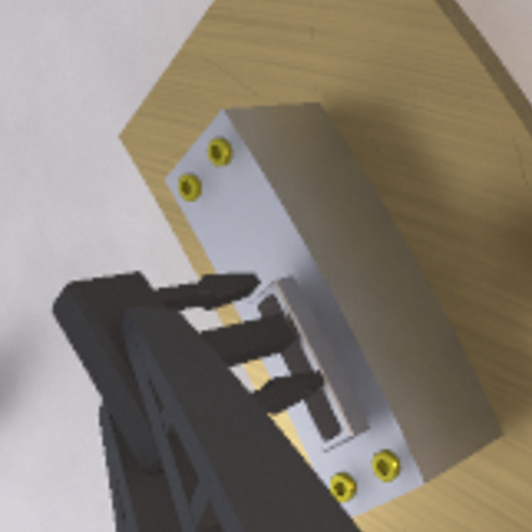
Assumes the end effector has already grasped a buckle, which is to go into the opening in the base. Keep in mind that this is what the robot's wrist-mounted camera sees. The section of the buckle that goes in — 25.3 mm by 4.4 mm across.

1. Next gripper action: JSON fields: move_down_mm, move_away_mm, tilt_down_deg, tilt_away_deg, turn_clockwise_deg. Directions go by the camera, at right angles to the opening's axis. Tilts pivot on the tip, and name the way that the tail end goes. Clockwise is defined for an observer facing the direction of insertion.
{"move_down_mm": 6.3, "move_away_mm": -0.8, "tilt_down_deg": 2, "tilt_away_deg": 6, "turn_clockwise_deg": 8}
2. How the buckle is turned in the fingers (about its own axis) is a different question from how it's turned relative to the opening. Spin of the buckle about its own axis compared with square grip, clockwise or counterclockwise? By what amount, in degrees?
20 degrees clockwise
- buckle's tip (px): (282, 332)
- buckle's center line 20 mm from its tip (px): (207, 351)
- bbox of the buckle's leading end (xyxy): [239, 271, 327, 396]
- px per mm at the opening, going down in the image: 6.0
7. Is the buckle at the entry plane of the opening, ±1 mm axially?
yes
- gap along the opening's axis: 0.0005 m
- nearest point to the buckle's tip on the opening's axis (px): (297, 367)
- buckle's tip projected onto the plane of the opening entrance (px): (284, 332)
